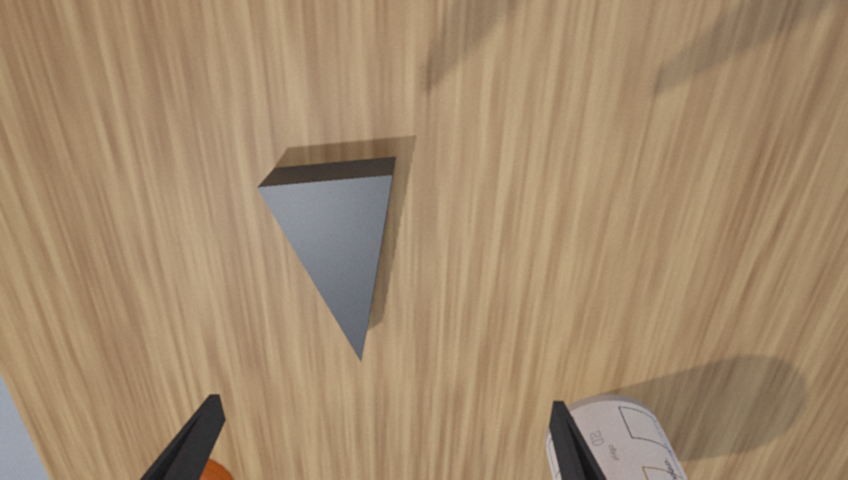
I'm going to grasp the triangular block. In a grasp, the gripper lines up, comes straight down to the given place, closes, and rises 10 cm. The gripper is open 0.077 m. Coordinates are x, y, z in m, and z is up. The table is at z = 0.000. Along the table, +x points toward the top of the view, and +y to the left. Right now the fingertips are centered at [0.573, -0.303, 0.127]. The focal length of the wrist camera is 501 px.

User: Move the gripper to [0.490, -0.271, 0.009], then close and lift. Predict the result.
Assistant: The fingers miss it, and close on air.

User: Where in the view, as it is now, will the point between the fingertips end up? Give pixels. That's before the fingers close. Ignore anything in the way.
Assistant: [350, 355]

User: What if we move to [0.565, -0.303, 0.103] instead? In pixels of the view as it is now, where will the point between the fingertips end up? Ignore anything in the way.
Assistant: [394, 369]
